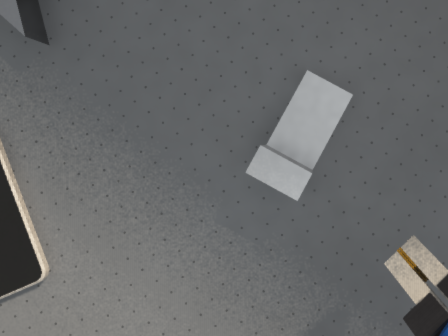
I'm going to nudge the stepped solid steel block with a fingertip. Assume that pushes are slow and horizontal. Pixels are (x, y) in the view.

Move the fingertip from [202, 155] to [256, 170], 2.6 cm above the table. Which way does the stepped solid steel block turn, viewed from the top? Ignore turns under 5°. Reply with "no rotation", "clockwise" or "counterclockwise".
counterclockwise
